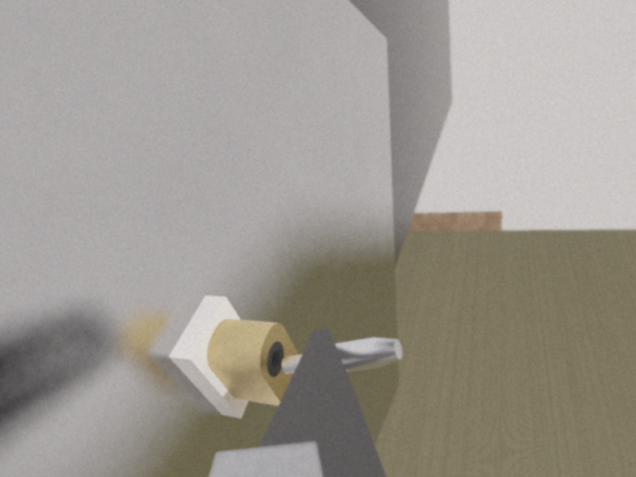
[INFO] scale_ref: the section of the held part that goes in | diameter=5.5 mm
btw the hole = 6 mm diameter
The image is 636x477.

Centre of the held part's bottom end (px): (284,365)
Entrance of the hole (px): (275,359)
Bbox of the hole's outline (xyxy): [271, 350, 279, 368]
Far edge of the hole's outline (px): (279,359)
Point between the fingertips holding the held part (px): (325,354)
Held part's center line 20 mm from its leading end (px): (337,358)
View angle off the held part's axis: 54°
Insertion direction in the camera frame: [-0.93, -0.02, 0.37]
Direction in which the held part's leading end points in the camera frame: [-0.86, 0.24, 0.46]

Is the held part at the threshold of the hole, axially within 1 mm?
No
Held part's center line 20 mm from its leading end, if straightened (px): (341,373)

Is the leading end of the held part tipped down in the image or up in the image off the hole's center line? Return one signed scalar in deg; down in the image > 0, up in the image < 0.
12

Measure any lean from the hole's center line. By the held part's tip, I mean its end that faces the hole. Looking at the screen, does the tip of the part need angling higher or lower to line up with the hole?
Higher

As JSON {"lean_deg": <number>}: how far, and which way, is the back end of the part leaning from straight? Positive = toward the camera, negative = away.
{"lean_deg": 10}

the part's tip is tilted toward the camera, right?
no
